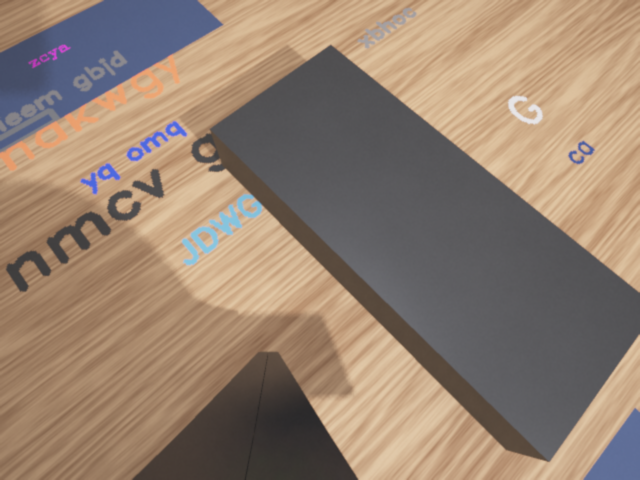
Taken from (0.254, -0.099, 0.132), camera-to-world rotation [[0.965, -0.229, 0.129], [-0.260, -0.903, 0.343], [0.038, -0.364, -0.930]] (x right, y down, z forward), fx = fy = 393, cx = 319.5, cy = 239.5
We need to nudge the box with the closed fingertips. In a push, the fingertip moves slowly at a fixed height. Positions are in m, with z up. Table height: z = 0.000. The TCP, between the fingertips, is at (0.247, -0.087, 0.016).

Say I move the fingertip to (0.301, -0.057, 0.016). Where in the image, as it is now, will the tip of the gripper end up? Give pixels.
(412, 220)

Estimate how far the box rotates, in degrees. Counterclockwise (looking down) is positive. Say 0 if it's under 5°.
0

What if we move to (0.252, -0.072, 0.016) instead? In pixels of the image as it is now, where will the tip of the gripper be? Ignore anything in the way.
(274, 301)

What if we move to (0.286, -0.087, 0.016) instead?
(398, 322)

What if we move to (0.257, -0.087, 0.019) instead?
(303, 347)
